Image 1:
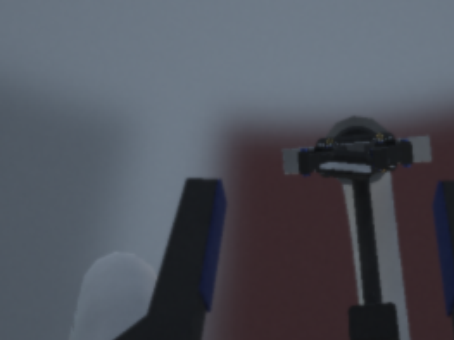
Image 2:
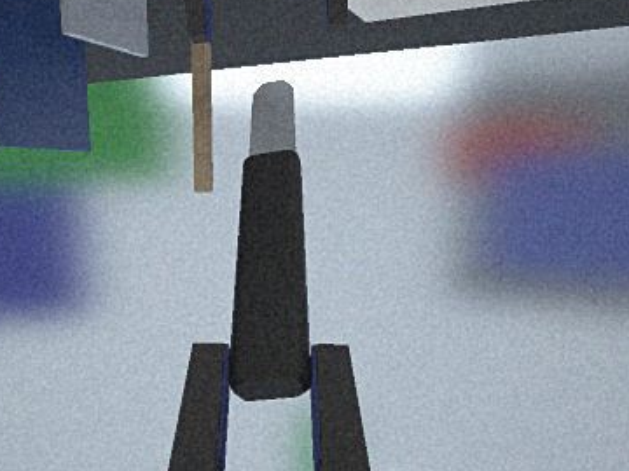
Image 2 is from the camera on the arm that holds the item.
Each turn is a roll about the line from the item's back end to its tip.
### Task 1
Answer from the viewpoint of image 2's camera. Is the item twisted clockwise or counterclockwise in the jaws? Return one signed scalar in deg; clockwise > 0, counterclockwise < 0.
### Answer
-10
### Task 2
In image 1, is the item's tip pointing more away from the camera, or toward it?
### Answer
toward
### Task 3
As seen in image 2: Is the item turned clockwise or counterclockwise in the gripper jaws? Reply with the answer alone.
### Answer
counterclockwise
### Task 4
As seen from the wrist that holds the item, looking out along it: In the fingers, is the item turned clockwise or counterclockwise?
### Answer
counterclockwise
